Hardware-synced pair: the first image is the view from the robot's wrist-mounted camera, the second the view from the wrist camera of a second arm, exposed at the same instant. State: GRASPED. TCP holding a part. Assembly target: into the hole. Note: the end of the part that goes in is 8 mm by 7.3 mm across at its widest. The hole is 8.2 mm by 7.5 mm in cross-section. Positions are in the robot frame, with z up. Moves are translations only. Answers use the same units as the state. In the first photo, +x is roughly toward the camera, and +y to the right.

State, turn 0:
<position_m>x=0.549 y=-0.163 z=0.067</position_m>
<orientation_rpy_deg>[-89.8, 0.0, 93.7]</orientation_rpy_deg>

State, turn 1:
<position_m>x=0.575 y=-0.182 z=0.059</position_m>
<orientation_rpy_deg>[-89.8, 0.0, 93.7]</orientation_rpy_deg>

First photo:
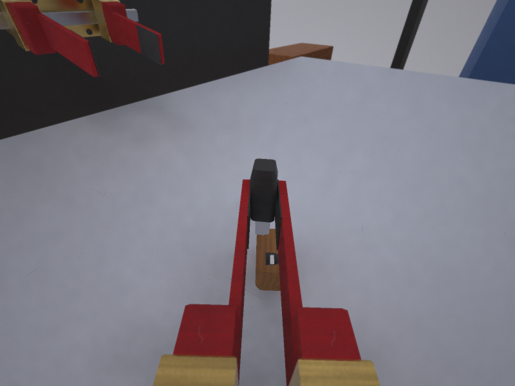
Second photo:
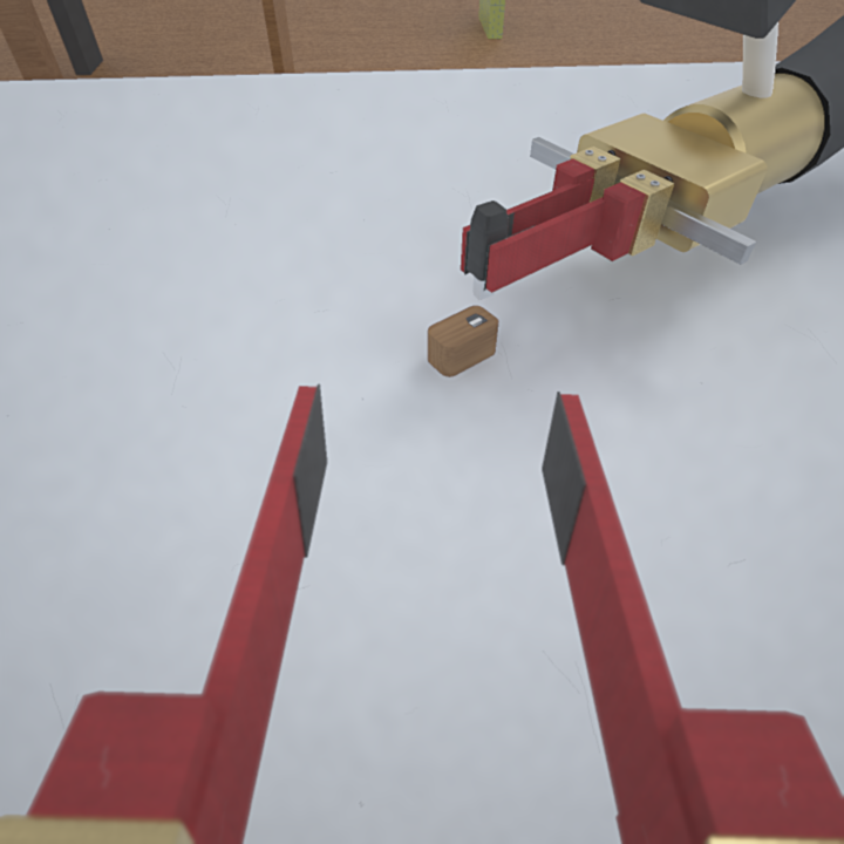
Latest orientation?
[-89.8, 0.0, 93.7]

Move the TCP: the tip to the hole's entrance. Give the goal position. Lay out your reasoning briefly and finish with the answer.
Now at x=0.575 y=-0.182 z=0.059
Move by x=0.003 y=0.007 z=-0.021
x: 0.575 + 0.003 = 0.578
y: -0.182 + 0.007 = -0.175
z: 0.059 - 0.021 = 0.038
So: x=0.578 y=-0.175 z=0.038

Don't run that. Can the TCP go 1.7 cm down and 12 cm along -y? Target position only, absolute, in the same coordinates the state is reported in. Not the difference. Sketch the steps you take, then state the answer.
Now at x=0.575 y=-0.182 z=0.059
Move by x=0.000 y=-0.120 z=-0.017
x: 0.575 + 0.000 = 0.575
y: -0.182 - 0.120 = -0.302
z: 0.059 - 0.017 = 0.042
So: x=0.575 y=-0.302 z=0.042
